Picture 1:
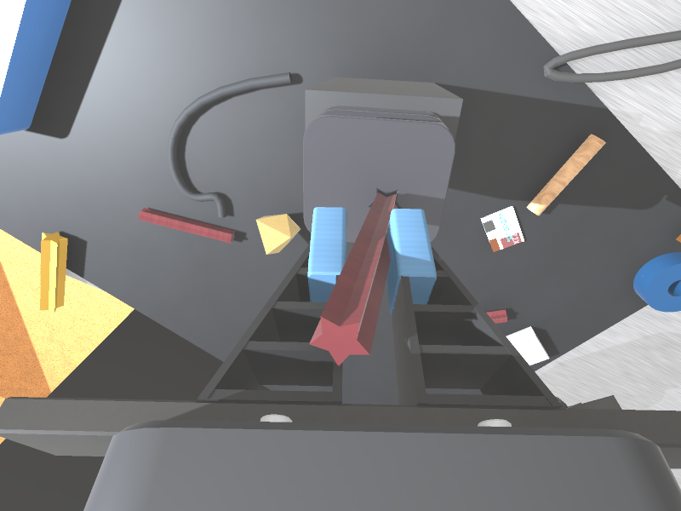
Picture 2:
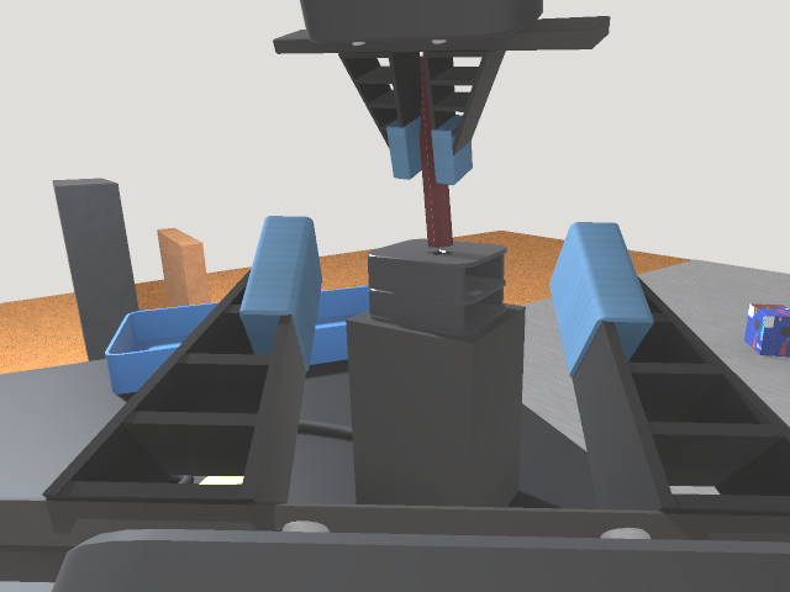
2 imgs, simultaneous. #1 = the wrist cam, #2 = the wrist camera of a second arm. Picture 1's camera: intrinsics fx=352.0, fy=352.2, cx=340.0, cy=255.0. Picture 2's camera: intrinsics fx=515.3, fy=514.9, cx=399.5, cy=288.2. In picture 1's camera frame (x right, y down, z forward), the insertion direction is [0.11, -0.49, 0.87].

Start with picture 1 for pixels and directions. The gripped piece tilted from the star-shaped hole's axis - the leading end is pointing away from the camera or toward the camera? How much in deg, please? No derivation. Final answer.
Away, 4 degrees
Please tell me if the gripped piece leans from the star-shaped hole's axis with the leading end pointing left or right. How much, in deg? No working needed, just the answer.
Right, 6 degrees
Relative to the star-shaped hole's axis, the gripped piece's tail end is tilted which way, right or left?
Left
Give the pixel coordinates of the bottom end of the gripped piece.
[386, 205]
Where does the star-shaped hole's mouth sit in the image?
[386, 203]
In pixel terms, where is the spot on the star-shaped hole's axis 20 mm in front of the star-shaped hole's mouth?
[386, 224]
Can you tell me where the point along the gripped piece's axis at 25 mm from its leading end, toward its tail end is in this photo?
[377, 229]
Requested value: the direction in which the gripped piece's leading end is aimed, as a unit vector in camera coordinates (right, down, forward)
[0.22, -0.43, 0.88]
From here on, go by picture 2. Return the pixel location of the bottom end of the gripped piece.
[441, 246]
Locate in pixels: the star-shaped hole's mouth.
[441, 252]
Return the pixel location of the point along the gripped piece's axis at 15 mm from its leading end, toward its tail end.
[438, 212]
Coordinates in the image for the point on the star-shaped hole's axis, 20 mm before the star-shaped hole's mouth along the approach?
[441, 207]
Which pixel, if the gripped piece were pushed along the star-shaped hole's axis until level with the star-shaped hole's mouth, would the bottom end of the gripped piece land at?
[441, 252]
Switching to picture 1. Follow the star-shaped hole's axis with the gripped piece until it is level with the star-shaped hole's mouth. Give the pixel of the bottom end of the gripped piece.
[386, 202]
